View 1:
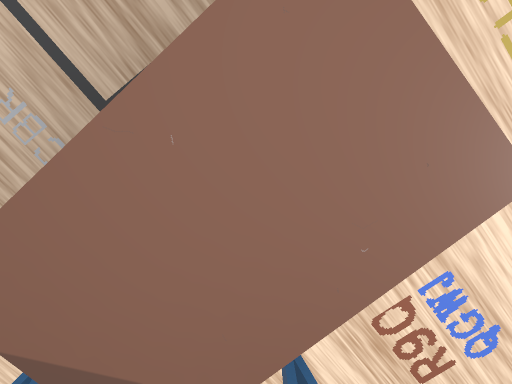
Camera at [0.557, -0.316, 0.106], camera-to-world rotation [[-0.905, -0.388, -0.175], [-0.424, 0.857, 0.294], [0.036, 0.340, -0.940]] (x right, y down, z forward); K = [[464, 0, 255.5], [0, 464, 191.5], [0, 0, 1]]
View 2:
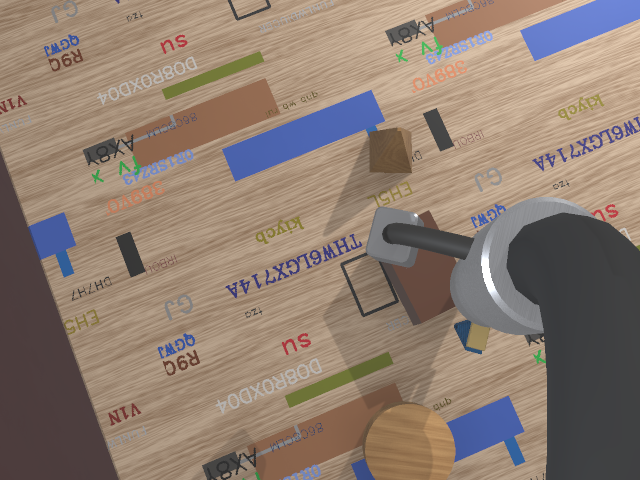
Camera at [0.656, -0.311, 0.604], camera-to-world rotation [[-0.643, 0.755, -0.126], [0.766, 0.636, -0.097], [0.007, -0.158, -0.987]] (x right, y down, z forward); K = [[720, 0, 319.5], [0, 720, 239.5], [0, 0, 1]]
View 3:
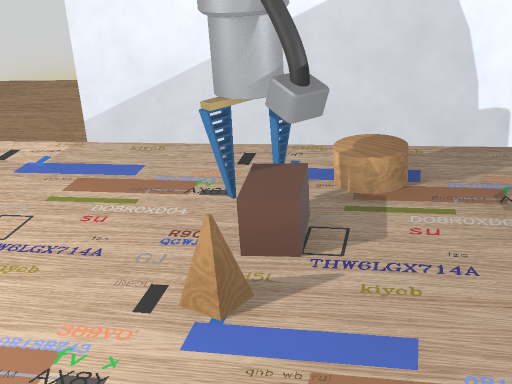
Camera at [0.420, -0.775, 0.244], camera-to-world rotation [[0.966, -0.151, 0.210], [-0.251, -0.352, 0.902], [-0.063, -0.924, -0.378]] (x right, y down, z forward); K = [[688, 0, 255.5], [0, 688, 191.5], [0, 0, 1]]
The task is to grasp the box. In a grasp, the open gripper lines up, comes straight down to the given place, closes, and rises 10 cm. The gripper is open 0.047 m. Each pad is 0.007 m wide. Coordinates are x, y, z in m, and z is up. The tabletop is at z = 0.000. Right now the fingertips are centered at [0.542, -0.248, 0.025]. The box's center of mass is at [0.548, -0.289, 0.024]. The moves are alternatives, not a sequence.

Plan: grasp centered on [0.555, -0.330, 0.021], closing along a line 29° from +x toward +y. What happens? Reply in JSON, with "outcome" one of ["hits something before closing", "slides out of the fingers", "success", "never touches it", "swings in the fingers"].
{"outcome": "slides out of the fingers"}

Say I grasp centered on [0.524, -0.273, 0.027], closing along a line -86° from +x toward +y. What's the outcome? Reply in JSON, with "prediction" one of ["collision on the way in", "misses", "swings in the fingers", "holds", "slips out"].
{"prediction": "collision on the way in"}
